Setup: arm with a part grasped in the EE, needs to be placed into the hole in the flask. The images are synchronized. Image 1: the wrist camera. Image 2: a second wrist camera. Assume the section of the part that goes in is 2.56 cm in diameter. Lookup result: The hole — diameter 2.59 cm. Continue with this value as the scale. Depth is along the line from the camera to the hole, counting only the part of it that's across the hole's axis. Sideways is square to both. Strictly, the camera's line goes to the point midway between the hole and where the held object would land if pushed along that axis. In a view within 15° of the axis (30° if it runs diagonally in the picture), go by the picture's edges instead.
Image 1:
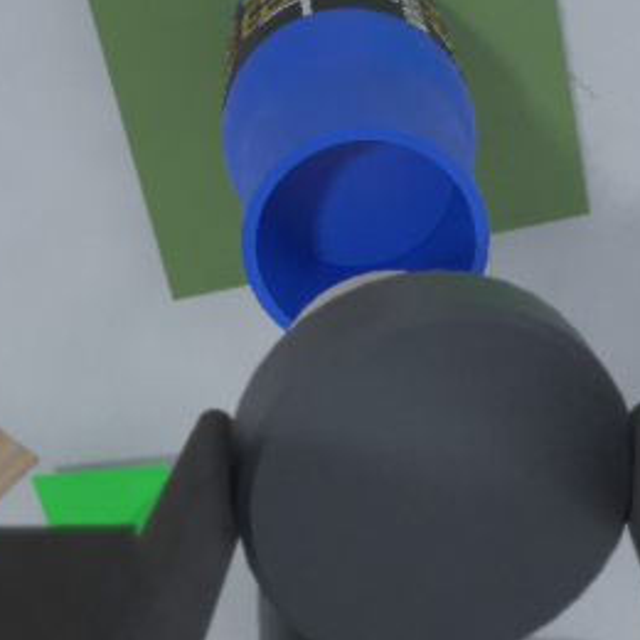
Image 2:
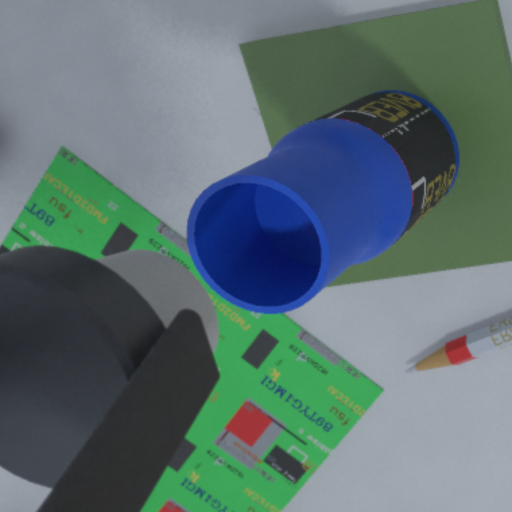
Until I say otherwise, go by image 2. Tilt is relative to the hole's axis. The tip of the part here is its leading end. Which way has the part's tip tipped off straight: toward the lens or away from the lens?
Toward the lens, by 7°.
